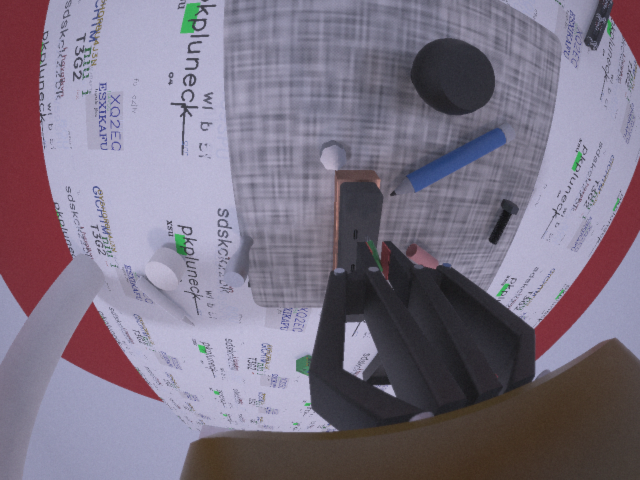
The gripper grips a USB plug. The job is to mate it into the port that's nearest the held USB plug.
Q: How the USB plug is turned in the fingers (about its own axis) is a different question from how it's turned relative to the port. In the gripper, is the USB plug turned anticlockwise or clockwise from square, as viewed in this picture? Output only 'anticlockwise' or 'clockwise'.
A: anticlockwise
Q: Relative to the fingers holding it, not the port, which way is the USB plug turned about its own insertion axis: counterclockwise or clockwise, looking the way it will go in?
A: Counterclockwise
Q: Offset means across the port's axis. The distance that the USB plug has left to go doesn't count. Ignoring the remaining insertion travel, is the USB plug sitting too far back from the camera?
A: No.
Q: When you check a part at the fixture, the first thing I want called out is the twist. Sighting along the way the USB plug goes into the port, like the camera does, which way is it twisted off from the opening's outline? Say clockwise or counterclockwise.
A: counterclockwise
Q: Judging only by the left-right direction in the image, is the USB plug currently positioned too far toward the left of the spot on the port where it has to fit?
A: No
